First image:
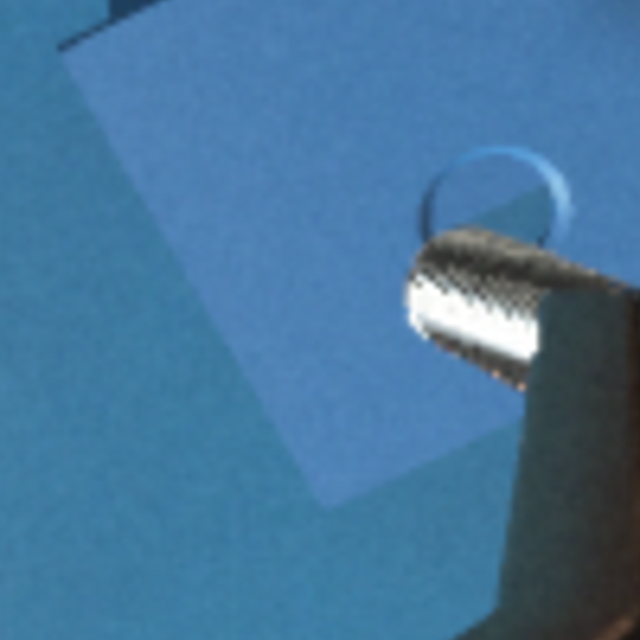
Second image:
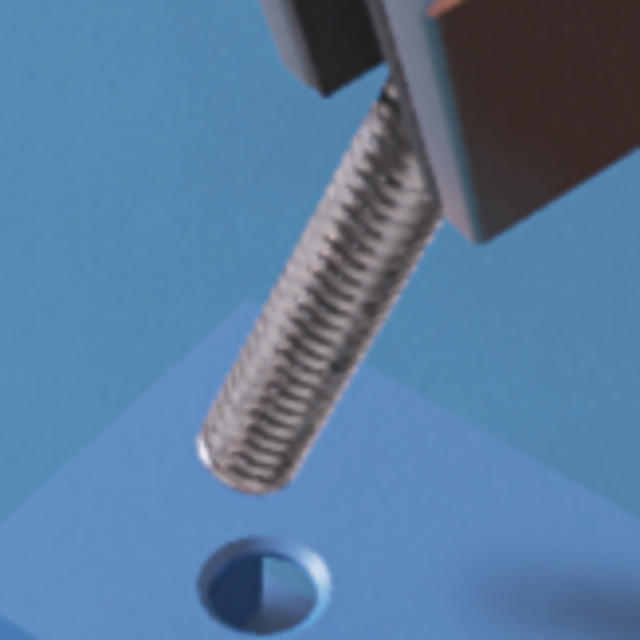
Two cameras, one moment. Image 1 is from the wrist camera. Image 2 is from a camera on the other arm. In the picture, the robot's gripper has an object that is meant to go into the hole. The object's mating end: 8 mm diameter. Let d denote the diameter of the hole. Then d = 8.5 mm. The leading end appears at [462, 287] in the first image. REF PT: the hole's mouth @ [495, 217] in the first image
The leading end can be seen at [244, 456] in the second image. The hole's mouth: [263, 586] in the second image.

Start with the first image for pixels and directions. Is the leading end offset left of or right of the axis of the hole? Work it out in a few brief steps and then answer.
Leading end at [462, 287], hole at [495, 217]
Gap along the axis ≈ 10.6 mm
Pushed straight in, it lands at [438, 218]
Its miss has a component of 54.0 px left
Scale that way ≈ 15.05 px/mm
Offset = 54.0 / 15.05 = 3.6 mm
Final answer: left
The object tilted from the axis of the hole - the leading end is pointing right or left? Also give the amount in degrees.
15° left
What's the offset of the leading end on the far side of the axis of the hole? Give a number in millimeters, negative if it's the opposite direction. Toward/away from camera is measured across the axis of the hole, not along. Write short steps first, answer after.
The first image: leading end at [462, 287], hole at [495, 217]
The second image: leading end at [244, 456], hole at [263, 586]
Let g be the gap along the axis, d the offset away from the first image's camera, and s the offset to the right in the first image
s ≈ -3.6 mm
In the first image it looks 3.3 mm out along the axis: 0.44 g + 0.9 d + 0.02 s = 3.3
In the second image it looks 9.5 mm out along the axis: 0.65 g - 0.57 d - 0.5 s = 9.5
Solving: g = 10.6 mm, d = -1.4 mm
Final answer: -1.4
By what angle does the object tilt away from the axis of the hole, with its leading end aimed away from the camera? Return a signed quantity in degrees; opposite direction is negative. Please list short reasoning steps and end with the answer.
Leading end at [462, 287]
10 mm back along its center line: [518, 313]
If it were straight, that would be at [488, 361]
The difference has a component of 30.1 px towards the camera
At about 15.01 px/mm, that's 30.1 / 15.01 = 2.0 mm
Its rear end leans asin(2.0 / 10) = 12° that way, so its leading end points away from the camera
Final answer: 12
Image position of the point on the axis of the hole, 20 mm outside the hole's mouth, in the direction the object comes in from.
[551, 354]
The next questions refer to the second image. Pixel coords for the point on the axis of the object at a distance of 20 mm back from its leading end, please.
[344, 277]
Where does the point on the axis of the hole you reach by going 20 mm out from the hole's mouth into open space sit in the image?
[270, 402]
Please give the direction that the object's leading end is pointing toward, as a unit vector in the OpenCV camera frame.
[-0.35, 0.49, 0.80]
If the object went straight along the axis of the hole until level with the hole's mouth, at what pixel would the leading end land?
[242, 551]
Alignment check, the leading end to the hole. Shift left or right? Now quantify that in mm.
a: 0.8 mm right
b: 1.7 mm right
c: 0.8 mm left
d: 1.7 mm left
b
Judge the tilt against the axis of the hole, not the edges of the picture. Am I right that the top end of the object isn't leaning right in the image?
No
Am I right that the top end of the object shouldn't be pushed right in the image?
Yes
